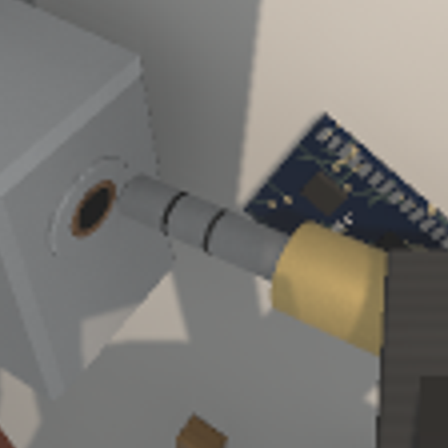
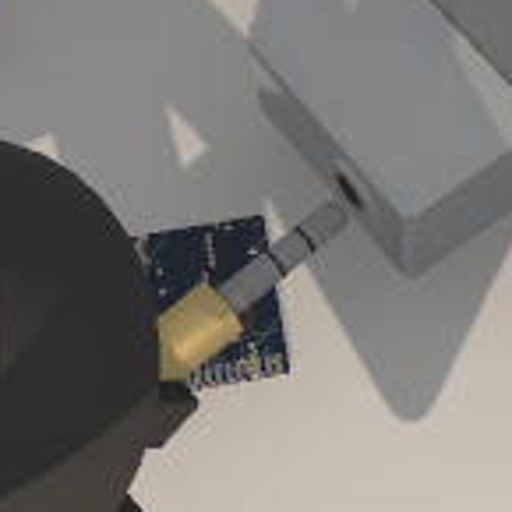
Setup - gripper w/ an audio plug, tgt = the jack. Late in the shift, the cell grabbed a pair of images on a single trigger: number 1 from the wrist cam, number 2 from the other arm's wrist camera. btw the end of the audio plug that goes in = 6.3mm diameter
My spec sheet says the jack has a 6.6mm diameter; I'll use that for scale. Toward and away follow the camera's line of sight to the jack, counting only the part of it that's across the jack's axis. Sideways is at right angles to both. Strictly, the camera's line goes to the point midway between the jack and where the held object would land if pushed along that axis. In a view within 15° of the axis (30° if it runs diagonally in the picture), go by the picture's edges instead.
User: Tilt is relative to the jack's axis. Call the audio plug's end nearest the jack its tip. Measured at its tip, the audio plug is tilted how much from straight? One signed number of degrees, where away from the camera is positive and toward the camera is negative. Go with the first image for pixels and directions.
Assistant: +3°

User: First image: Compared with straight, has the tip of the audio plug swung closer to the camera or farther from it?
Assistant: farther

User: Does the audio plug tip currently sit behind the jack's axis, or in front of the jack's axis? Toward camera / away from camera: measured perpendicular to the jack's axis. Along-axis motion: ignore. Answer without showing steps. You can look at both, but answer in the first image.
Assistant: behind

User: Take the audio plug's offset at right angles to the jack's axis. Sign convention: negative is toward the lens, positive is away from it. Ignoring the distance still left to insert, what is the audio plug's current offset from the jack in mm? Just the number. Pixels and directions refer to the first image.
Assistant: 1.7

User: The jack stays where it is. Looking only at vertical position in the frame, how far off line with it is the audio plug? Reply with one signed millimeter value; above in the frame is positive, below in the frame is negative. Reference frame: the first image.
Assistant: +4.2 mm

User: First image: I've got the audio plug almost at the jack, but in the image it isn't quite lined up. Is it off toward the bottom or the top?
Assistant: top

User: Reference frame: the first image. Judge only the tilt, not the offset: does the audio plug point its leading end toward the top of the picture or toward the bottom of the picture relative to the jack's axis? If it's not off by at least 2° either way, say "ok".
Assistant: down

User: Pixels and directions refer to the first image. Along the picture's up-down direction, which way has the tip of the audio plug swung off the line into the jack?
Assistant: Downward
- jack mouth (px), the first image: (94, 208)
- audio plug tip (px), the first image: (129, 192)
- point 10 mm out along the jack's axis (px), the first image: (145, 237)
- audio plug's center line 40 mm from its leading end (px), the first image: (357, 292)
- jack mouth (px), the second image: (349, 191)
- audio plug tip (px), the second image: (340, 210)
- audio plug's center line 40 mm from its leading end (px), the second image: (181, 339)
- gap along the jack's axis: 2.7 mm
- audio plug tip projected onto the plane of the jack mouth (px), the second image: (351, 203)
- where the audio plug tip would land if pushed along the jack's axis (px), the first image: (115, 185)

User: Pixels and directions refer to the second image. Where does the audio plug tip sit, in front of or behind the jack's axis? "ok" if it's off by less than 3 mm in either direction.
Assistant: behind

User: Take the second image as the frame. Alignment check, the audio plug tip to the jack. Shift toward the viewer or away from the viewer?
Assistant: toward
